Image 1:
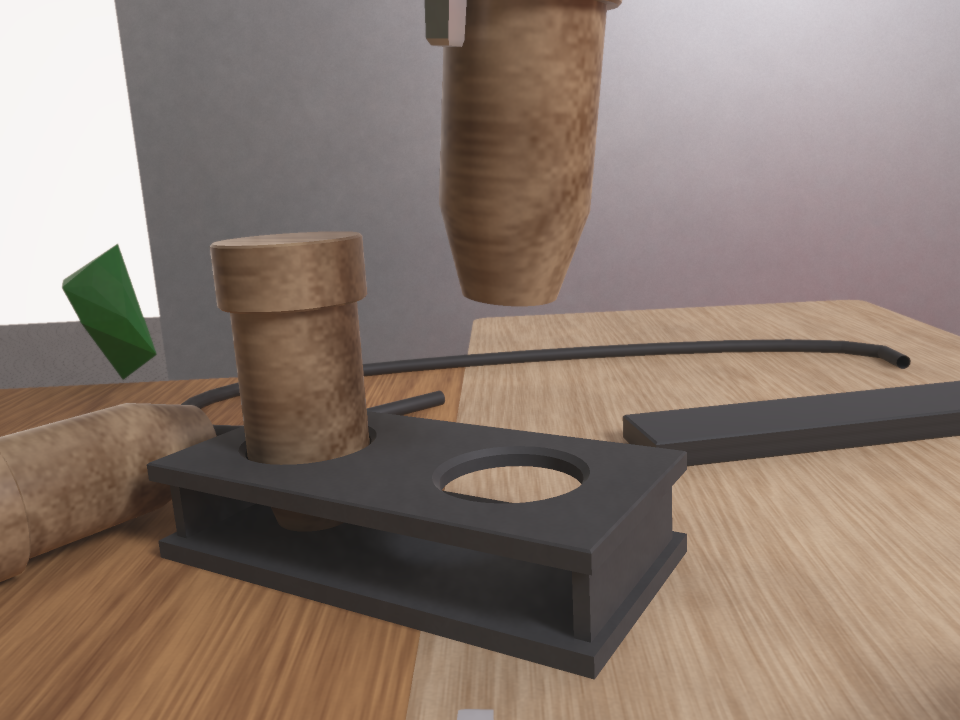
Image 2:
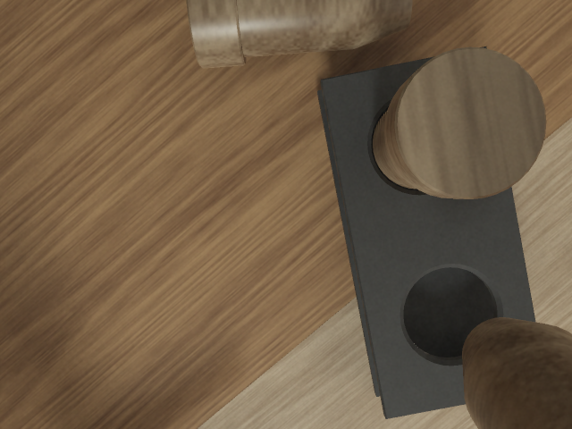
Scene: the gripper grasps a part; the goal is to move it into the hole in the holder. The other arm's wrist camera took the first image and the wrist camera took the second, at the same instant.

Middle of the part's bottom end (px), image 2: (499, 353)
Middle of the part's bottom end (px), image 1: (509, 294)
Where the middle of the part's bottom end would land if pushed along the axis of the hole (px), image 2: (454, 318)
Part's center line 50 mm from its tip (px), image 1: (525, 1)
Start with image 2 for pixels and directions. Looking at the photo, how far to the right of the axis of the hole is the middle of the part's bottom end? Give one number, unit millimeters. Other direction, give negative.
+1.0
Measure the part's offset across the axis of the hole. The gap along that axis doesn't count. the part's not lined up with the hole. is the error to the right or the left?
to the right
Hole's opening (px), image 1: (510, 472)
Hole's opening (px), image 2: (451, 315)
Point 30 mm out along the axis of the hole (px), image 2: (488, 343)
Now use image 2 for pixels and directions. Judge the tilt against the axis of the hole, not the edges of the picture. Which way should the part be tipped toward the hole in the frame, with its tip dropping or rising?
dropping
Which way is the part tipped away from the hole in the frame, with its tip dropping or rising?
rising
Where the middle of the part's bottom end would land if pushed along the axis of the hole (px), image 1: (517, 471)
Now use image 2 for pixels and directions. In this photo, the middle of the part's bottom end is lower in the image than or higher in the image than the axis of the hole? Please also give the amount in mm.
Lower, 1.0 mm
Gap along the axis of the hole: 34.6 mm
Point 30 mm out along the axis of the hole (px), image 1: (503, 319)
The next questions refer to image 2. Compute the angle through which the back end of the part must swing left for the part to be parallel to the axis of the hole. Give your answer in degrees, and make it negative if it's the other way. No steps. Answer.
0
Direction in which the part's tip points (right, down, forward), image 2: [0.00, -0.17, 0.99]
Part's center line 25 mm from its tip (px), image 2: (551, 409)
